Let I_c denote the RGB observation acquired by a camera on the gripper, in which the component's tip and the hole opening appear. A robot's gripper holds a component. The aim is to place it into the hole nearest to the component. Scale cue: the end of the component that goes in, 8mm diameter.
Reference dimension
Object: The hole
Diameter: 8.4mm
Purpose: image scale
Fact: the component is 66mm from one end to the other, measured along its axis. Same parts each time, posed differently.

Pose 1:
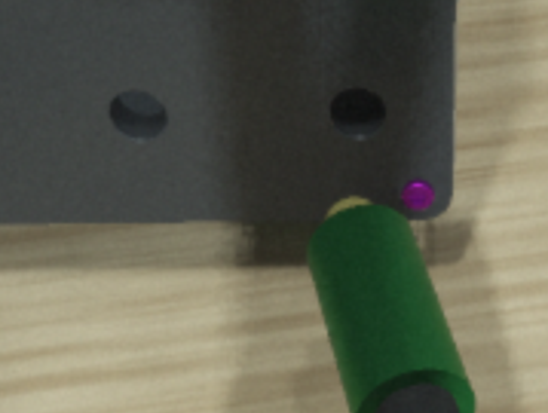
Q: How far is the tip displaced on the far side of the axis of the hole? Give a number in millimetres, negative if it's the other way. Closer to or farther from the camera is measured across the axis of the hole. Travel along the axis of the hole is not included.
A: 3.6
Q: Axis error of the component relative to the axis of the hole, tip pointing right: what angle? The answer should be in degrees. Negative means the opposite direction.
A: -13
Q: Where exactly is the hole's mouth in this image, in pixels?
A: (357, 114)
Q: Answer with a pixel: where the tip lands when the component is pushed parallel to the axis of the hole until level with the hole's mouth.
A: (355, 134)
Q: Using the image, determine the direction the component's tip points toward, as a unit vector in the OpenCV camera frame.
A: [-0.23, -0.72, 0.65]

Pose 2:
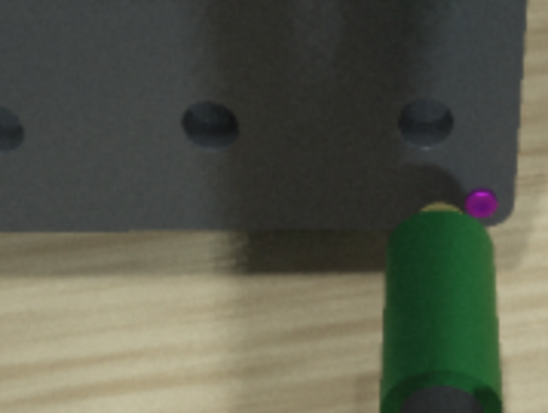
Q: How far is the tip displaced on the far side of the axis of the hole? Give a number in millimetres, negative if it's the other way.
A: 2.5
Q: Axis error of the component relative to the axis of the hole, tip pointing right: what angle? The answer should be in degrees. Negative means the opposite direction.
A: 1
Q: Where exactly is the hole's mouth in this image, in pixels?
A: (425, 124)
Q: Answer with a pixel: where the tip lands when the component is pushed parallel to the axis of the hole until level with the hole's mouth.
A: (437, 137)
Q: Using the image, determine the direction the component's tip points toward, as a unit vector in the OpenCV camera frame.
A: [0.01, -0.72, 0.70]

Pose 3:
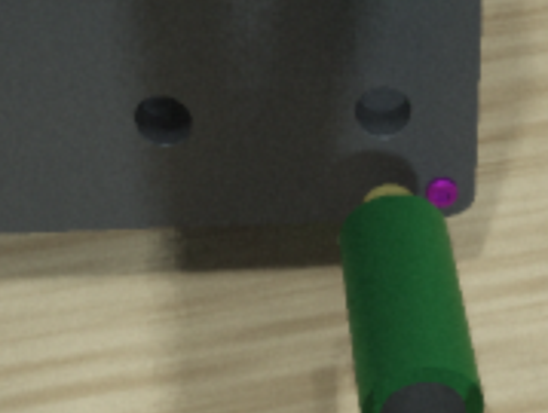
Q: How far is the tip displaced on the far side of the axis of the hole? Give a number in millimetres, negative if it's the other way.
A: 1.8
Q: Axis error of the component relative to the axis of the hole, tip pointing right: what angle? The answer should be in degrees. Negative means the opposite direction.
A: -4
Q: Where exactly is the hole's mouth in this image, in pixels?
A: (383, 113)
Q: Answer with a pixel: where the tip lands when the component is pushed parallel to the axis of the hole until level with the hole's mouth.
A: (383, 123)
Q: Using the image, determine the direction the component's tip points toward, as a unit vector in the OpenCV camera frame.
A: [-0.12, -0.76, 0.64]

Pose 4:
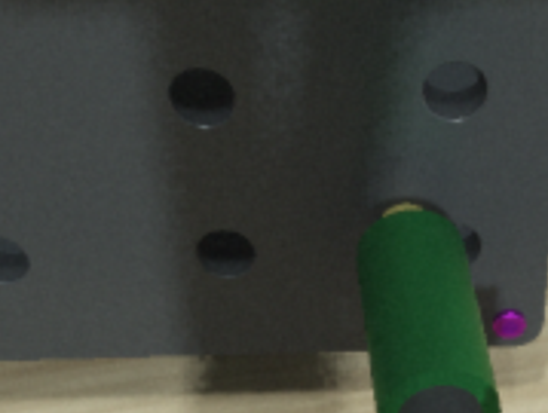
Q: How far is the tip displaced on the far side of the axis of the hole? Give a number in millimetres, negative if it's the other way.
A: -5.0
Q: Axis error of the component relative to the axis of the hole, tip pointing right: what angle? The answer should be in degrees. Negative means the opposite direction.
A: -5
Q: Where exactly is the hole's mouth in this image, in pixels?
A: (452, 248)
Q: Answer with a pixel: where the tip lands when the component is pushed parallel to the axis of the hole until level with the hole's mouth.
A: (404, 224)
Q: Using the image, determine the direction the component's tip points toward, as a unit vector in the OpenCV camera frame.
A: [-0.11, -0.71, 0.69]
